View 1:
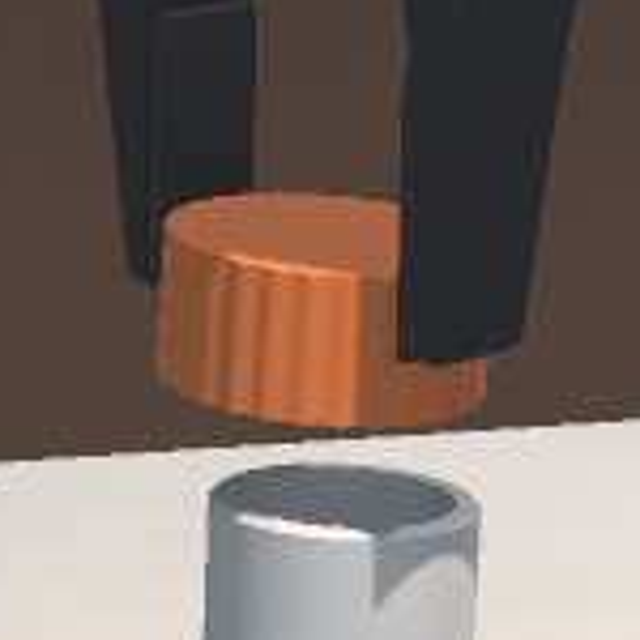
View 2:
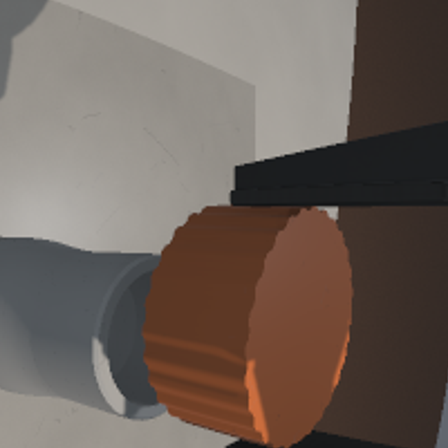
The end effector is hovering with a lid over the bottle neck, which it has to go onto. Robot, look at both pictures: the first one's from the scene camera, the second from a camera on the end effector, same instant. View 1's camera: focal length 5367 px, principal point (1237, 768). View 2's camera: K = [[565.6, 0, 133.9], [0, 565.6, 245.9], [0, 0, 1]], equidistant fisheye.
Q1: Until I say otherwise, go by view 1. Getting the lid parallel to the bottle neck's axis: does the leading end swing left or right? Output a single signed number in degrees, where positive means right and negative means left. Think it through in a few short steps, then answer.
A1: Leading end at (321, 381)
10 mm back along its center line: (327, 296)
If it were straight, that would be at (324, 295)
The difference has a component of 2.4 px right
At about 8.93 px/mm, that's 2.4 / 8.93 = 0.3 mm
Its back end leans asin(0.3 / 10) = 2° that way, so its leading end points left
=> +2
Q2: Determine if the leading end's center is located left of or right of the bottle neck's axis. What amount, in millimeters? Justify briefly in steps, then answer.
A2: Leading end at (321, 381), bottle neck at (345, 497)
Gap along the axis ≈ 12.5 mm
Pushed straight on, it lands at (316, 486)
Its miss has a component of 29.6 px left
Scale that way ≈ 8.85 px/mm
Offset = 29.6 / 8.85 = 3.3 mm
=> Left, 3.3 mm
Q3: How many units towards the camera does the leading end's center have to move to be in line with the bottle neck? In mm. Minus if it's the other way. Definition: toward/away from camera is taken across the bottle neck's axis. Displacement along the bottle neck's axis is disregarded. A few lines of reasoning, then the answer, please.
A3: View 1: leading end at (321, 381), bottle neck at (345, 497)
View 2: leading end at (216, 315), bottle neck at (157, 338)
Let g be the gap along the axis, d the offset away from view 1's camera, and s the offset to the right in view 1
s ≈ -3.3 mm
In view 1 it looks 13.2 mm out along the axis: 0.96 g + 0.27 d = 13.2
In view 2 it looks -5.4 mm across the axis (down is positive): -0.86 d + 0.52 s = -5.4
Solving: g = 12.5 mm, d = 4.3 mm
=> +4.3
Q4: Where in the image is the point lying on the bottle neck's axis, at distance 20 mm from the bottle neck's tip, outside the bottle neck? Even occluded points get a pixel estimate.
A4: (353, 327)
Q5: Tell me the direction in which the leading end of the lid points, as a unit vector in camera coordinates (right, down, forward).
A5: [-0.12, 0.94, 0.32]
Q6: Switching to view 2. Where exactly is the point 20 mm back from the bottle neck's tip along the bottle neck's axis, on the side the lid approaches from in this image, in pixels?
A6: (251, 353)
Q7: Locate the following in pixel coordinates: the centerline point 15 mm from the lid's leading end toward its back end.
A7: (296, 327)
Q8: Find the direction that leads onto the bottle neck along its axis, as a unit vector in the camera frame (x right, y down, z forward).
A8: [-0.73, -0.02, 0.68]
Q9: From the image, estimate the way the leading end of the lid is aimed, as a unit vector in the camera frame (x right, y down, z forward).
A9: [-0.73, -0.05, 0.68]
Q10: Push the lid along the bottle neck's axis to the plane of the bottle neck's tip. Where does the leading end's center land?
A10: (159, 309)
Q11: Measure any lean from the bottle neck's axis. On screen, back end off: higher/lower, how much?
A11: Lower, 2°
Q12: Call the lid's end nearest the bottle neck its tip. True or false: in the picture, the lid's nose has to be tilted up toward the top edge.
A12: False
